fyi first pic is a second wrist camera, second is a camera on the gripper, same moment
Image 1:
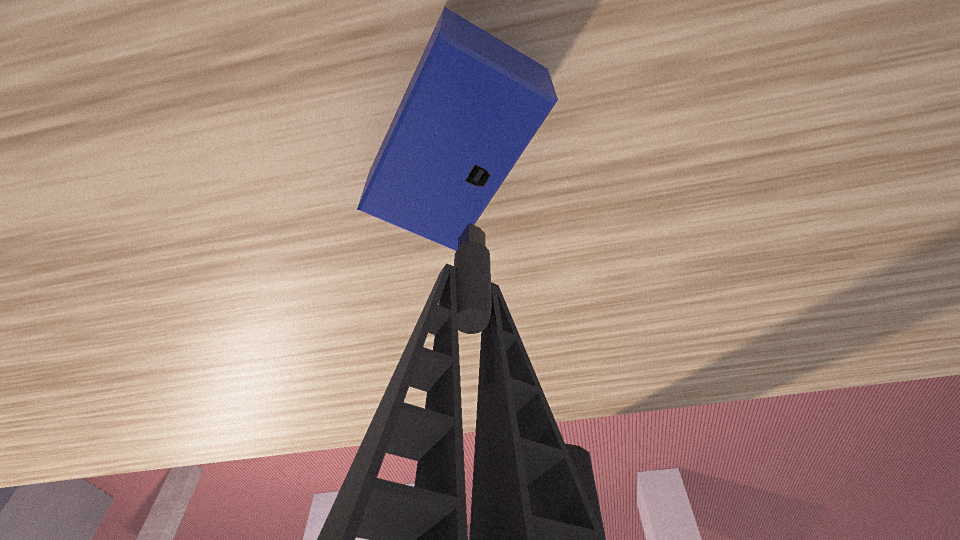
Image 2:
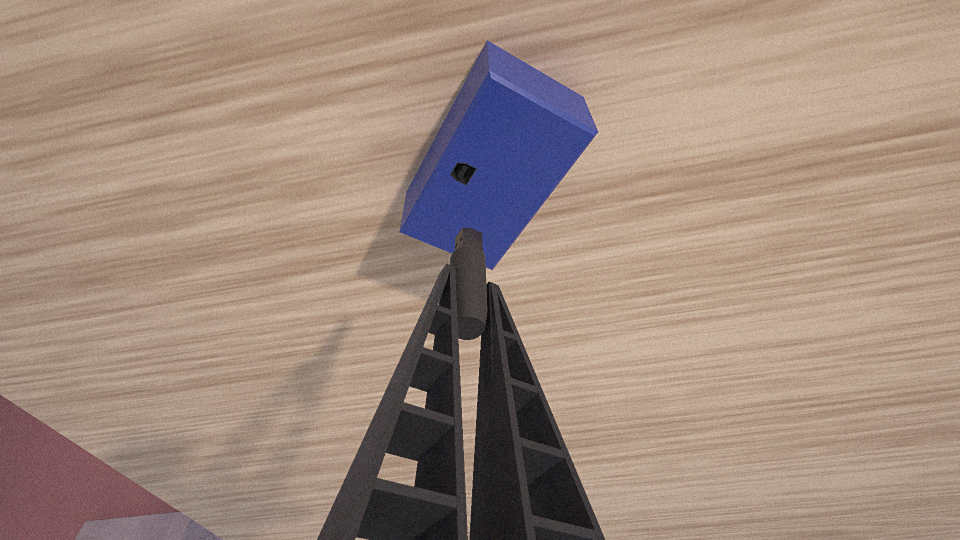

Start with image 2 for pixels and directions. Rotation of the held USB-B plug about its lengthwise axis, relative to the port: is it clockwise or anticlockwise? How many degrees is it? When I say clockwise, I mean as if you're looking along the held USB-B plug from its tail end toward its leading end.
Clockwise, 1 degree

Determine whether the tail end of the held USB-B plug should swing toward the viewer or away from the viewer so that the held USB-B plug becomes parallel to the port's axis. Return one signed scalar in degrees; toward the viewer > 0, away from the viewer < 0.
1

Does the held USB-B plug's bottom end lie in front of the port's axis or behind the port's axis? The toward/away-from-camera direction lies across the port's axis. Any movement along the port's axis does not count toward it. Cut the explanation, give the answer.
Behind

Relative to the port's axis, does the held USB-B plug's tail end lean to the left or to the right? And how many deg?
0 degrees
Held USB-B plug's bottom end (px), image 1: [472, 234]
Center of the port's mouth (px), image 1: [478, 176]
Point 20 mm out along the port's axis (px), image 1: [478, 202]
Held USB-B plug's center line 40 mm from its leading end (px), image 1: [471, 314]
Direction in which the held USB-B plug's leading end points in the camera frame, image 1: [0.00, -0.64, 0.77]
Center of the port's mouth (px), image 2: [462, 172]
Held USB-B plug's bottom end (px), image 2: [467, 236]
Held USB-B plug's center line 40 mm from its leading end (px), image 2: [467, 321]
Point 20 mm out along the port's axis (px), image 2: [461, 199]
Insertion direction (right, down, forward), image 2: [-0.01, -0.67, 0.74]
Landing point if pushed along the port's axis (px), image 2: [468, 174]
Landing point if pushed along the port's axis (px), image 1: [472, 174]

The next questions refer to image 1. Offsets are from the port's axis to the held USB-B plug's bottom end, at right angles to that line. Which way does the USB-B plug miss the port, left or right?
left

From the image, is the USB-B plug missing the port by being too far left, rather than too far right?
Yes
